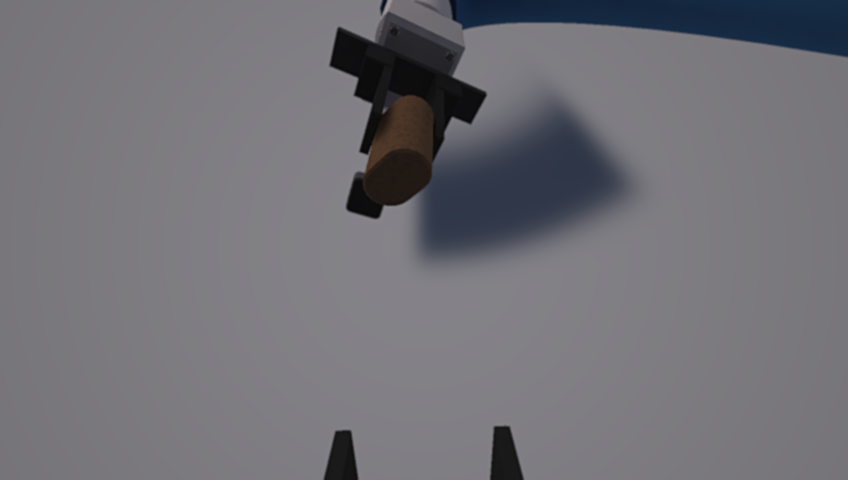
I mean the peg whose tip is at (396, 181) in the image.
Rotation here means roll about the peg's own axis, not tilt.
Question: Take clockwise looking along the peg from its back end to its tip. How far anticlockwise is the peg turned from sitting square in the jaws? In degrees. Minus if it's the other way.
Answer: 23
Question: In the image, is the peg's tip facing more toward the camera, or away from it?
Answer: Toward
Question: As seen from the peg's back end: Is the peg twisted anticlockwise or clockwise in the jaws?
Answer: Anticlockwise
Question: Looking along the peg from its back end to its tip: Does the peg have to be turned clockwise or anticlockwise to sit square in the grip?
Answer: Clockwise
